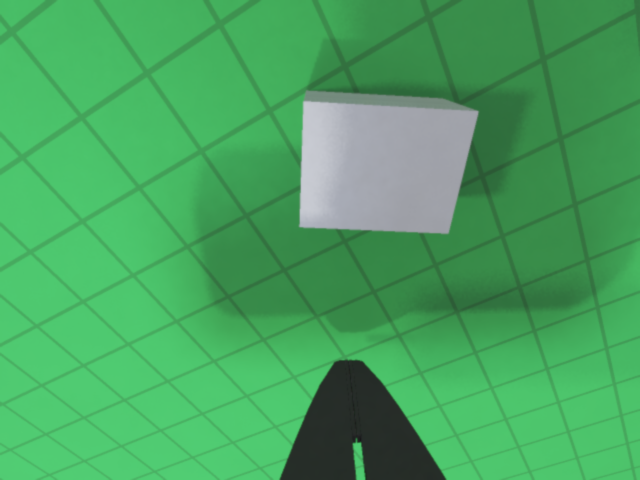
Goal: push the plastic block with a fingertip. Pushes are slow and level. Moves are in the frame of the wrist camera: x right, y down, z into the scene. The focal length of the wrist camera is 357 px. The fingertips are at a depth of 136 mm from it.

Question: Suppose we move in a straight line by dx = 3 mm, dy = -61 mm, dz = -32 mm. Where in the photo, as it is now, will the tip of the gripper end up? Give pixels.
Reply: [368, 191]

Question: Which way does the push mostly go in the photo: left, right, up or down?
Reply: up

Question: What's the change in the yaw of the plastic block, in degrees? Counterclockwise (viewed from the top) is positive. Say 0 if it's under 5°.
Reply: 0

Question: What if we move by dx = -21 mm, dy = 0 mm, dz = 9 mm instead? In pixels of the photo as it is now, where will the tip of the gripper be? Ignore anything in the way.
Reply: [294, 355]

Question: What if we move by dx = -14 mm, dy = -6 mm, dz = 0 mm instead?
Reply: [312, 346]

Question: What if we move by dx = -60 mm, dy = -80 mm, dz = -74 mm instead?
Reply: [36, 47]
